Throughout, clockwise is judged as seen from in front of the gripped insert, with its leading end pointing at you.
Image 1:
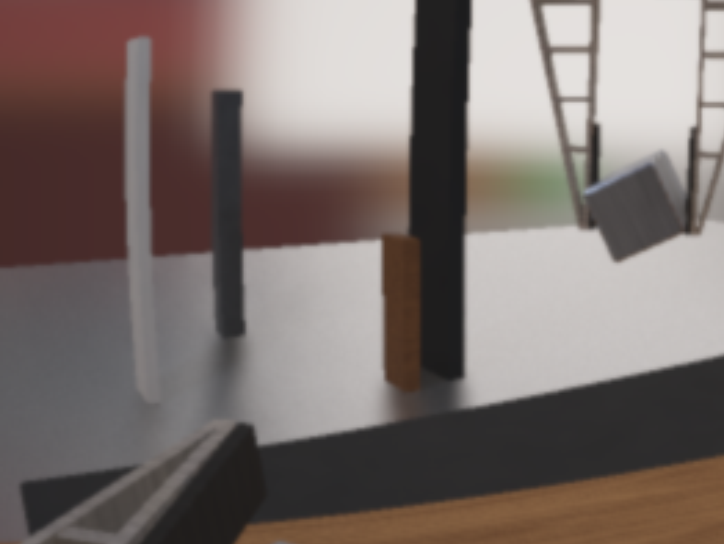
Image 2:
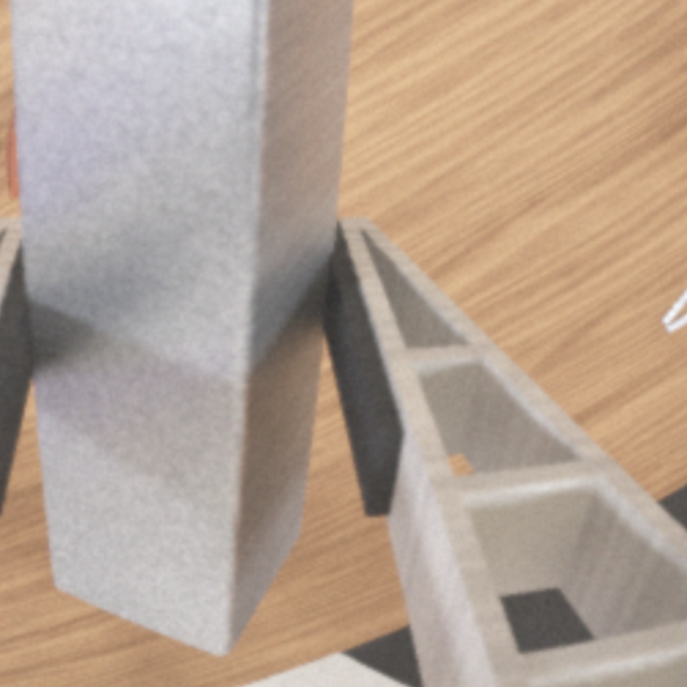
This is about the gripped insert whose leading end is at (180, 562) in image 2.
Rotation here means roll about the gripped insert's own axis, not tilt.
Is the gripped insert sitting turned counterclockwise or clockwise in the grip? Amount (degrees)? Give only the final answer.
Counterclockwise, 27.0 degrees
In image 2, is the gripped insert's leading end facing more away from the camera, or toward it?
Away
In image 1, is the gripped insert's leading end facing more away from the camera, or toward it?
Toward
